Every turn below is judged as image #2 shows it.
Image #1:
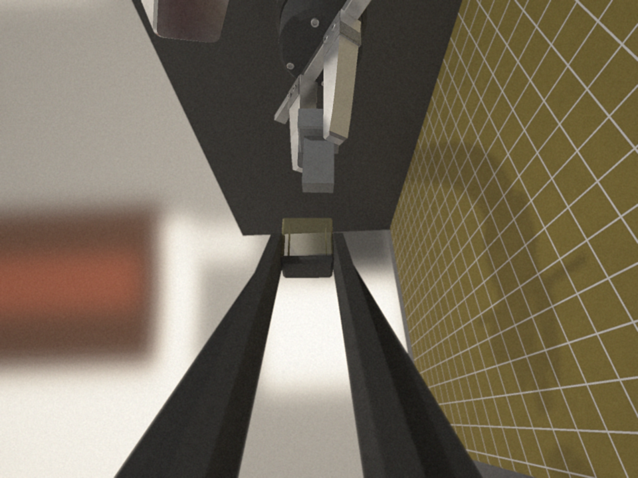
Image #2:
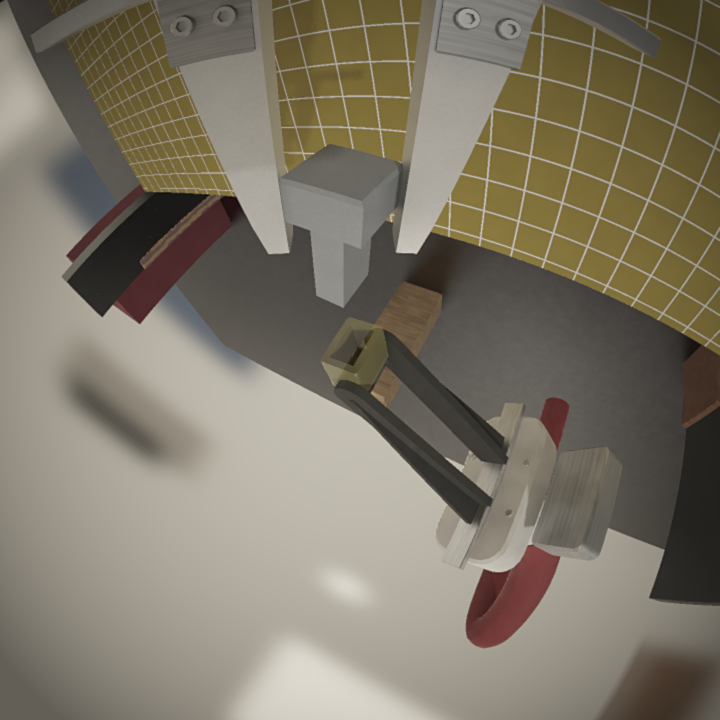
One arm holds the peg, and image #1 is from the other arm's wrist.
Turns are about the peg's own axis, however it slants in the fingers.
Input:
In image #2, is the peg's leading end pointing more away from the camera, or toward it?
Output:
away

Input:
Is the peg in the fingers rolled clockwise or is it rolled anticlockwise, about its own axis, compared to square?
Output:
clockwise

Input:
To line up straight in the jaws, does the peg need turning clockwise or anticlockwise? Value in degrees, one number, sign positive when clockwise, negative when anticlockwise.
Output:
-30
